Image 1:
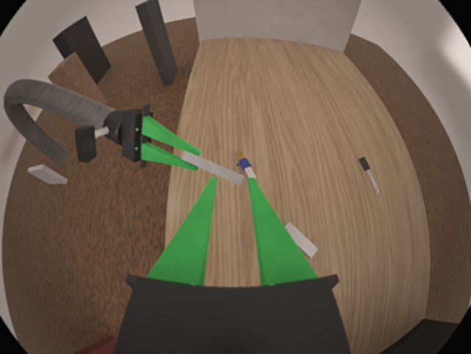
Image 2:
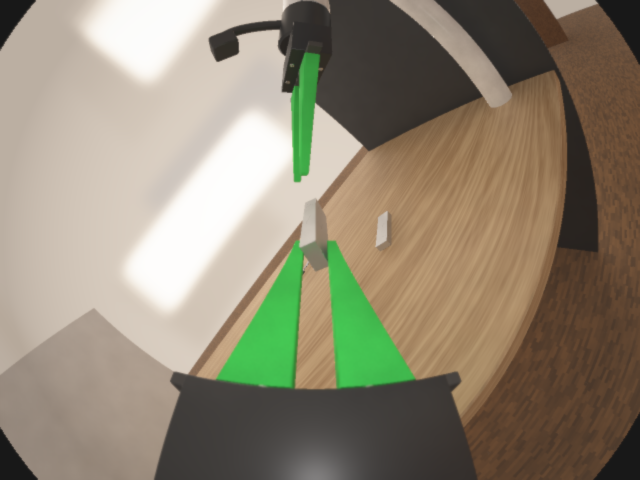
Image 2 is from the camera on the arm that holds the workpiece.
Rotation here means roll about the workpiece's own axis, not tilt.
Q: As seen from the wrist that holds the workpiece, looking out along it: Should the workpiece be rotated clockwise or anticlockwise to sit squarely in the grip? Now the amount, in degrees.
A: 27° clockwise
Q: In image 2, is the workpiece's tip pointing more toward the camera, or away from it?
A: away
